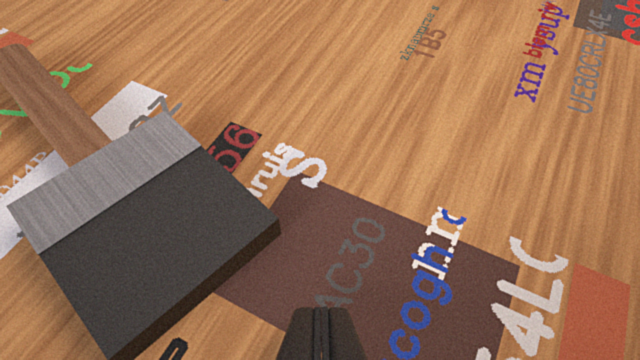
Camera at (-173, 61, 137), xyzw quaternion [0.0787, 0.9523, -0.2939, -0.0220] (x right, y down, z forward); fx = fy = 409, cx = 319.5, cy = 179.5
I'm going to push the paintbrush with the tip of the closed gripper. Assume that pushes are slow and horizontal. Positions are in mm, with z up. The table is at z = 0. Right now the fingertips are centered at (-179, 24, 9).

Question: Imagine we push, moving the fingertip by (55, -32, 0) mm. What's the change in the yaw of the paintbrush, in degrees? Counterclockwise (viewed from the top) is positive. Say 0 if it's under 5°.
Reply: -9

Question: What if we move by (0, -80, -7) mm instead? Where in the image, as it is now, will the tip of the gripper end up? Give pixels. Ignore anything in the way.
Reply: (290, 132)
